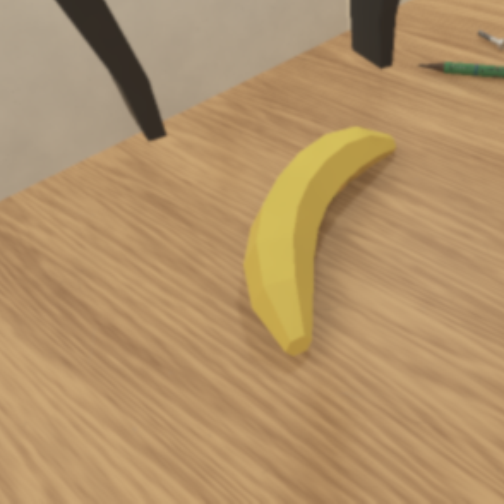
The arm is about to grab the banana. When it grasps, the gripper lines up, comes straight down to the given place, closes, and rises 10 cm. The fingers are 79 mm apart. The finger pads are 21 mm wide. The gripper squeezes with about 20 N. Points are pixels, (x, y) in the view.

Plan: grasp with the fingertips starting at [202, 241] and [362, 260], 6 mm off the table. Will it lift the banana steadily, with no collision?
Yes.
